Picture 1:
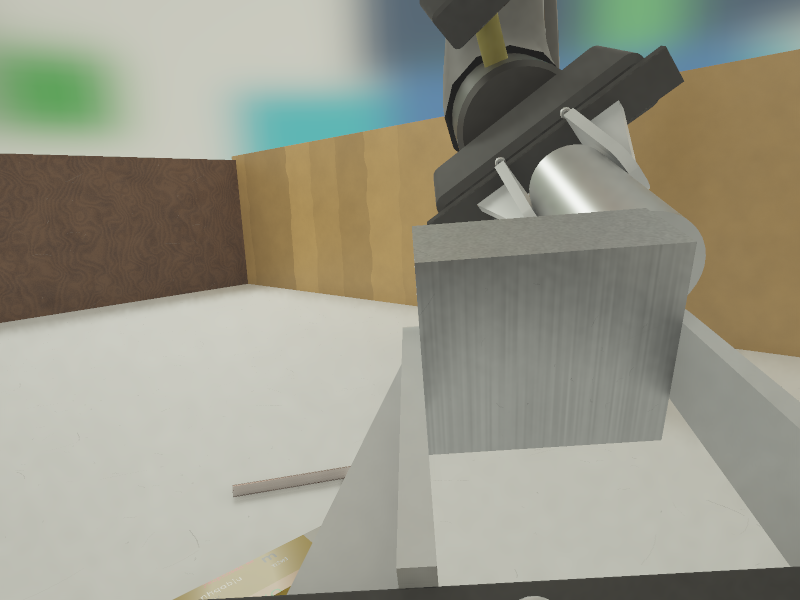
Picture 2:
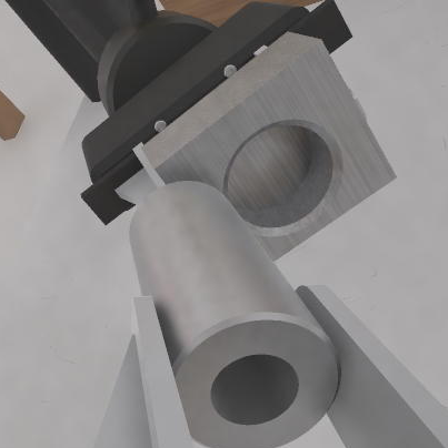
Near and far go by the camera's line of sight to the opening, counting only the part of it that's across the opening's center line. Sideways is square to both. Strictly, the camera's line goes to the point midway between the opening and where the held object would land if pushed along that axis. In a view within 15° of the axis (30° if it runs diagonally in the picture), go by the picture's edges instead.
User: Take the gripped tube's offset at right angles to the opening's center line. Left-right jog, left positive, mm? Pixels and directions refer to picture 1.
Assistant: 30.4 mm
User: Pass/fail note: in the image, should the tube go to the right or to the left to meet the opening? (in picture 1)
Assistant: To the left
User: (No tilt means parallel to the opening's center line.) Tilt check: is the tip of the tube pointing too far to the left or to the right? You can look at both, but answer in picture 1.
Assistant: left
